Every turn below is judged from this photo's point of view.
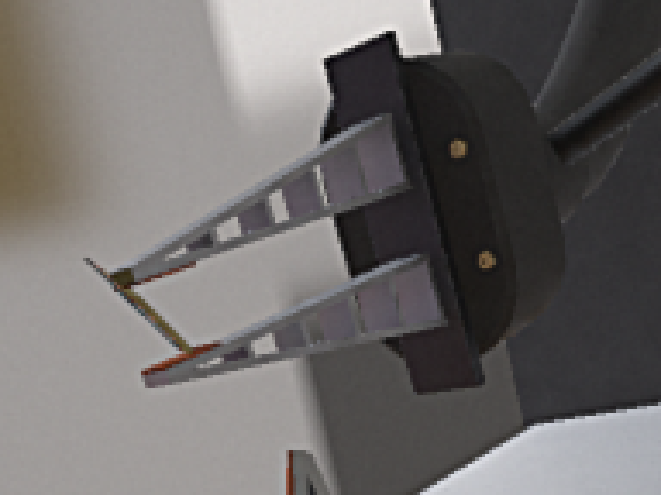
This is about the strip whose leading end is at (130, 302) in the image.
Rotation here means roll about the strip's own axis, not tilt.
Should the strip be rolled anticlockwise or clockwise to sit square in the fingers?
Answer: clockwise
